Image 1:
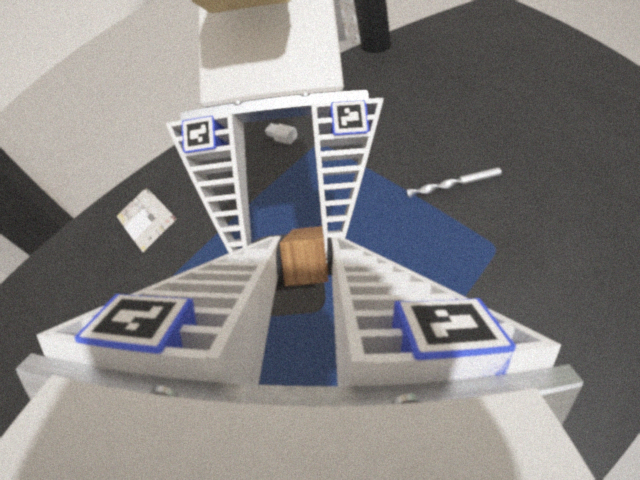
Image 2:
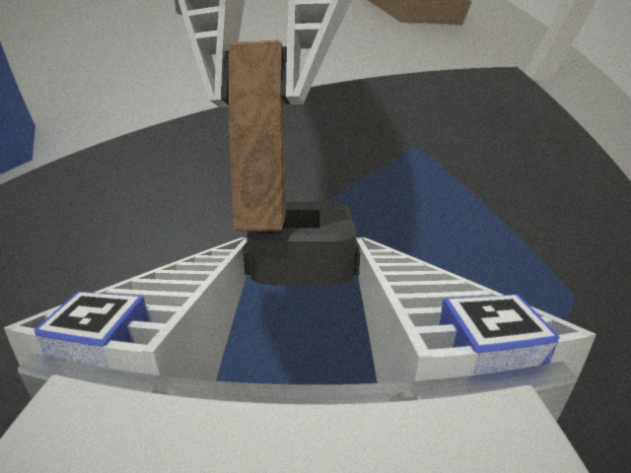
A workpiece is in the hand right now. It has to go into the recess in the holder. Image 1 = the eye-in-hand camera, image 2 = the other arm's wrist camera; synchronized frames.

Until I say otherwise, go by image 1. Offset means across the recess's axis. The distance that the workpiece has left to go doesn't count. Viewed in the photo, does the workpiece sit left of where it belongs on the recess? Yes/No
No

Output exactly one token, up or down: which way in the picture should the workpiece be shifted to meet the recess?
down

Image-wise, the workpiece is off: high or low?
High

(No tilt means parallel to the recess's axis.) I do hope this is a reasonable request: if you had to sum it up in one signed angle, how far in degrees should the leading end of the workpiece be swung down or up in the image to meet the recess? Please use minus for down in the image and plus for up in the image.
-3°

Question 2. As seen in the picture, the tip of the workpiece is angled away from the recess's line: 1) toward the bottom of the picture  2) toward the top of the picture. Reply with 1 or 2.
2

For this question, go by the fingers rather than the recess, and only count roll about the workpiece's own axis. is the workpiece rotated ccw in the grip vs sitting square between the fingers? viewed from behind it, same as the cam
yes

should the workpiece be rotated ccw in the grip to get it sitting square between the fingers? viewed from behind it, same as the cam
no

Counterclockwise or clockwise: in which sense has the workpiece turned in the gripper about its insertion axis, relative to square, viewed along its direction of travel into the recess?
Counterclockwise
